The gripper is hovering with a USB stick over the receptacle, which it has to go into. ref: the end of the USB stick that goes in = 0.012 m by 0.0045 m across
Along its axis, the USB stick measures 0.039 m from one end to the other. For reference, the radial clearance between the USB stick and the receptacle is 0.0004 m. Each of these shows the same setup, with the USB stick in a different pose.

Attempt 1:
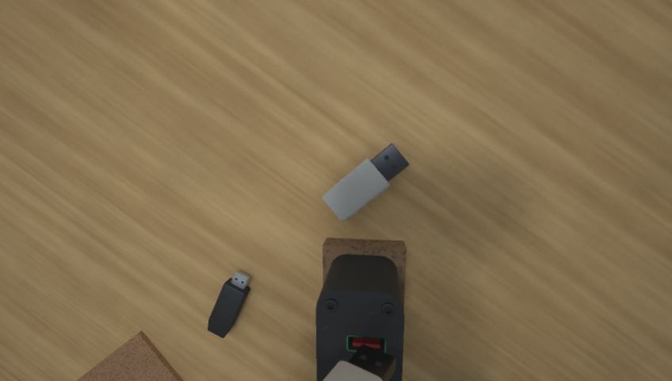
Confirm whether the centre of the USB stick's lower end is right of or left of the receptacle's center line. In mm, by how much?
Right, 4.2 mm
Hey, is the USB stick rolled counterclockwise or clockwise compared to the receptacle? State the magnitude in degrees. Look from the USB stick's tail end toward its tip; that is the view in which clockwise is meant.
0°
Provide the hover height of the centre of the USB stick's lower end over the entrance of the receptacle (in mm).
4.8 mm

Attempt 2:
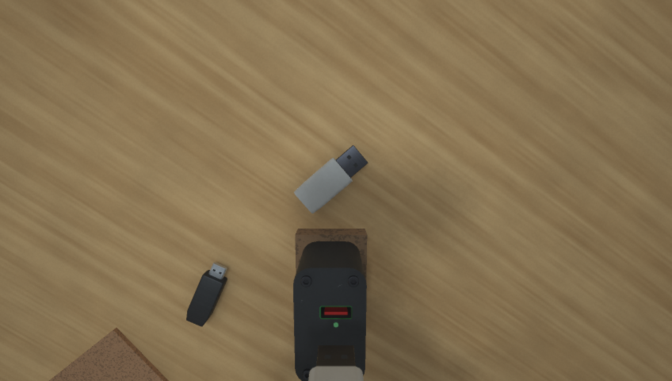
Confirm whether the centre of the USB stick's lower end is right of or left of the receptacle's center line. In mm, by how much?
0.0 mm
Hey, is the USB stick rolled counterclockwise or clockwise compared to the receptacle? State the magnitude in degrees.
0°
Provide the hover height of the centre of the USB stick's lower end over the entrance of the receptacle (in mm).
23.2 mm

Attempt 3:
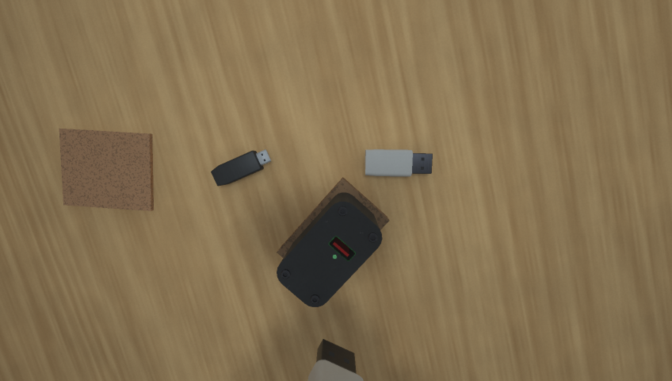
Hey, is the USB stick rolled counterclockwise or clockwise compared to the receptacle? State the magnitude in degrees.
Counterclockwise, 15°
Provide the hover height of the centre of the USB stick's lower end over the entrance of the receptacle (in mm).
46.2 mm

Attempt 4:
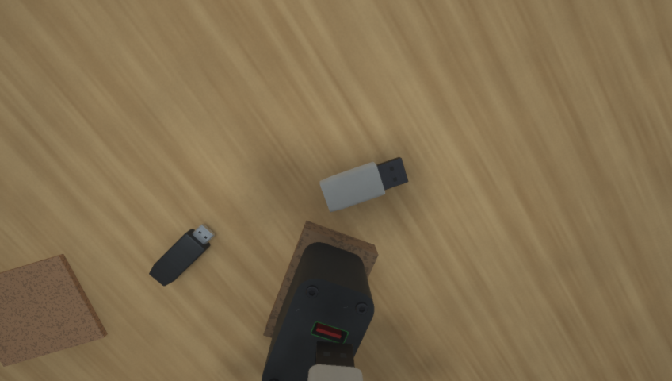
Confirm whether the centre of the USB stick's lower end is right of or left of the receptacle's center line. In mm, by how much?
Right, 1.5 mm
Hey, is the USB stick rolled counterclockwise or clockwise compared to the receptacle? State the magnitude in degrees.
Counterclockwise, 14°
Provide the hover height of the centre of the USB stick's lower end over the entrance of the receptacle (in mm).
10.2 mm

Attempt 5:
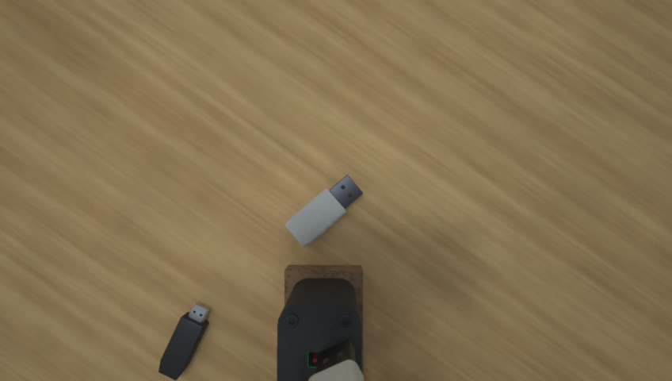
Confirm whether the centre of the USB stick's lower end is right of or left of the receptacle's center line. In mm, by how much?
Right, 3.3 mm
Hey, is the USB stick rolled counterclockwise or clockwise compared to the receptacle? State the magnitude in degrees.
Counterclockwise, 26°
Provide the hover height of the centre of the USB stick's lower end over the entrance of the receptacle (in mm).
6.1 mm

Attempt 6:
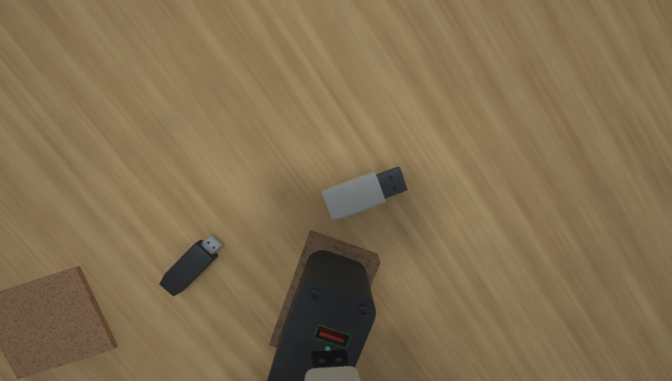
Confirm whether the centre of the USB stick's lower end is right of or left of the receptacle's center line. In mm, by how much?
Left, 1.1 mm
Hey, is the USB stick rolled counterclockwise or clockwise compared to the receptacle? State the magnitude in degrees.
Counterclockwise, 20°
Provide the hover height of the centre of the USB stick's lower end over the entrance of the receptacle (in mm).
12.0 mm

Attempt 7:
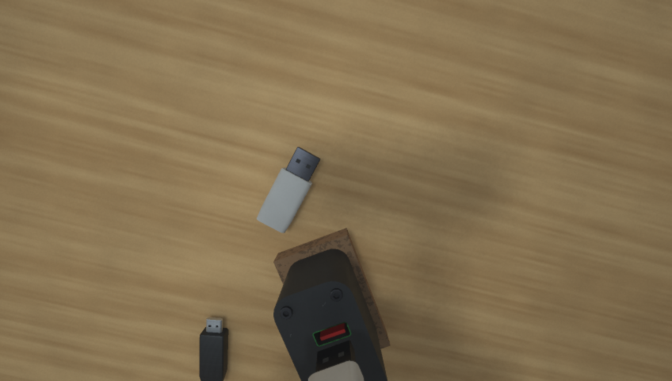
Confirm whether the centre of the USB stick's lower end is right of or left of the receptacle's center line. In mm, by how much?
Right, 1.5 mm
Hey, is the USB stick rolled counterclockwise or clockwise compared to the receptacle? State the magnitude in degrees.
Counterclockwise, 1°
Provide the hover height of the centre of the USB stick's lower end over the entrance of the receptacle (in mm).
8.1 mm

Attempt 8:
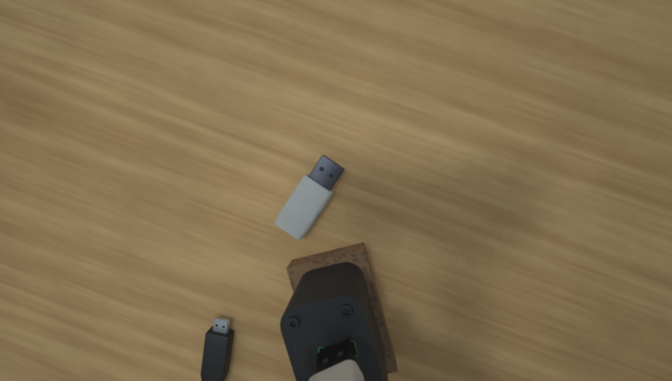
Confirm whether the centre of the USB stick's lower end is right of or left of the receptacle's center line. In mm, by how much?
Left, 0.7 mm
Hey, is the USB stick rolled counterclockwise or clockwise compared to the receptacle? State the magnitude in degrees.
Counterclockwise, 11°
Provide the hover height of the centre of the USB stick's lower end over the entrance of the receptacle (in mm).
2.9 mm
